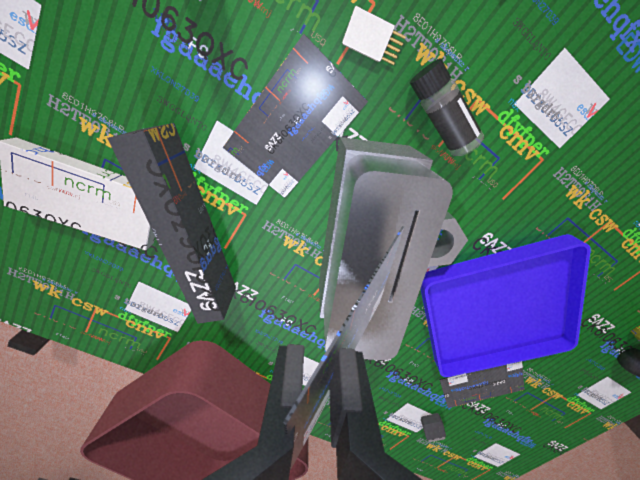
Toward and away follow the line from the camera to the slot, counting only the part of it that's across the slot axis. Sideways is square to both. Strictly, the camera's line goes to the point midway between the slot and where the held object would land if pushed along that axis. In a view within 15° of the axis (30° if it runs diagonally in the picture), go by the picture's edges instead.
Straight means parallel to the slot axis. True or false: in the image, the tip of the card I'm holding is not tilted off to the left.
True
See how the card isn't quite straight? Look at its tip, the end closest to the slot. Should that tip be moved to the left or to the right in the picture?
Left
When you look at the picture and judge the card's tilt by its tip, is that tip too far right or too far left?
The tip is too far right.
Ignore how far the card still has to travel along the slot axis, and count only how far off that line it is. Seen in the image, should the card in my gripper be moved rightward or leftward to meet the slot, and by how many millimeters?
Rightward, 8 mm
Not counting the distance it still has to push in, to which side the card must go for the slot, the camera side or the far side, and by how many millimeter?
To the far side, 4 mm.
